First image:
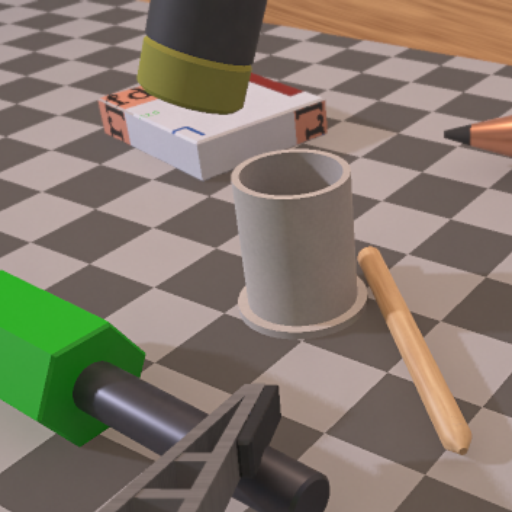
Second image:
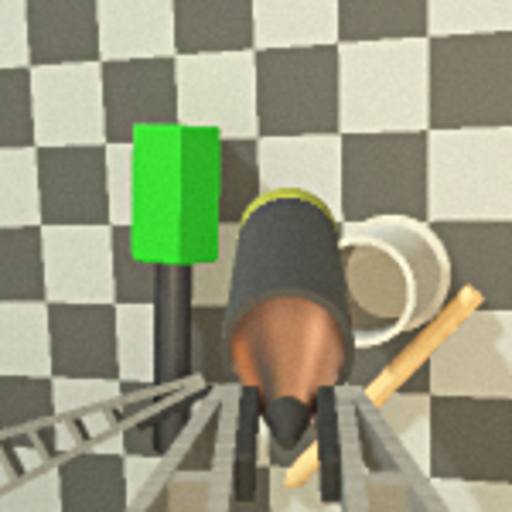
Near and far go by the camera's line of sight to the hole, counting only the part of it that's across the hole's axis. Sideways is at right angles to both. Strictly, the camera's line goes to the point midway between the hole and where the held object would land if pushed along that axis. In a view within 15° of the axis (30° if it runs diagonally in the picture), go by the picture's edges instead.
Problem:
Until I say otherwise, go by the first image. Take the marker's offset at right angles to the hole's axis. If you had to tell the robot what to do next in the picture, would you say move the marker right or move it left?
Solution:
I'd say move it right.
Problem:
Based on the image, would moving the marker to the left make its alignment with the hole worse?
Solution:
Yes
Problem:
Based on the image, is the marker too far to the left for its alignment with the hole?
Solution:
Yes
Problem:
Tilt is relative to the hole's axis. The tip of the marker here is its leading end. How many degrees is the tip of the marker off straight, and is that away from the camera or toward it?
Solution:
6°, toward the camera
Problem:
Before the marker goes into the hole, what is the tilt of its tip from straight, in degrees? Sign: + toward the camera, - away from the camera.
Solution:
+6°
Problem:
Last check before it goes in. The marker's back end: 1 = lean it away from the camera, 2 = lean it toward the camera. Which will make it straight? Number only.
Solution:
2
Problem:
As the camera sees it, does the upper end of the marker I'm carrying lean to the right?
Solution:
Yes
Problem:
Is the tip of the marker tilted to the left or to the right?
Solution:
The tip is tilted to the left.
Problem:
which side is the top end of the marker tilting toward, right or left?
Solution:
right
